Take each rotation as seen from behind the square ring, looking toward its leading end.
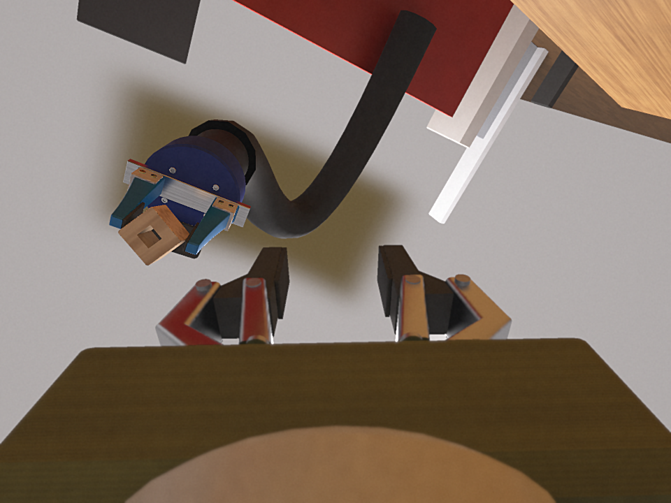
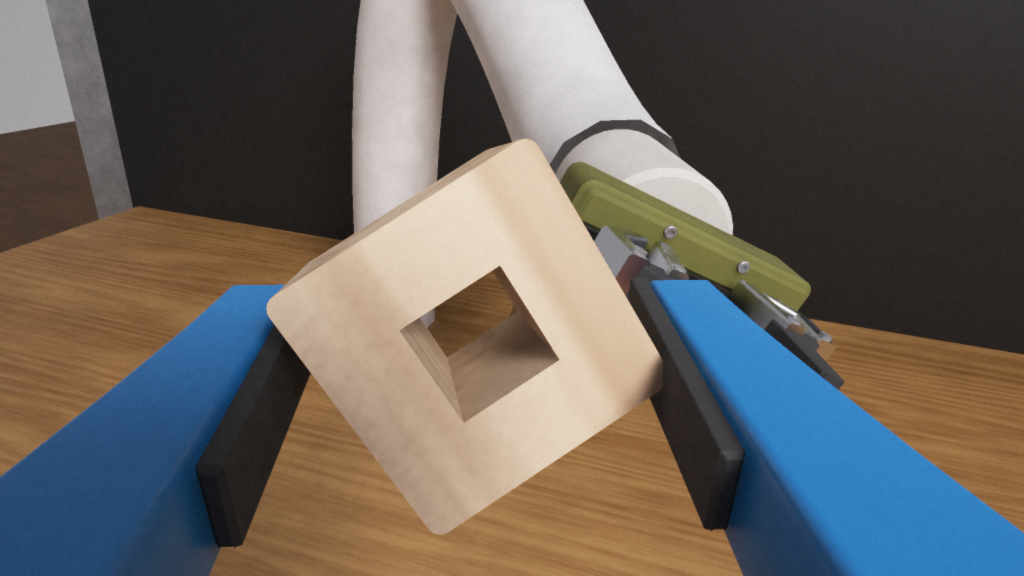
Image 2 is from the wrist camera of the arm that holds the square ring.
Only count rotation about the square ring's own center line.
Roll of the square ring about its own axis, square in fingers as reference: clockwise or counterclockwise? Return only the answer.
Counterclockwise
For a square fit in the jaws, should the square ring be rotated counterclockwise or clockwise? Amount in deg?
32 degrees clockwise
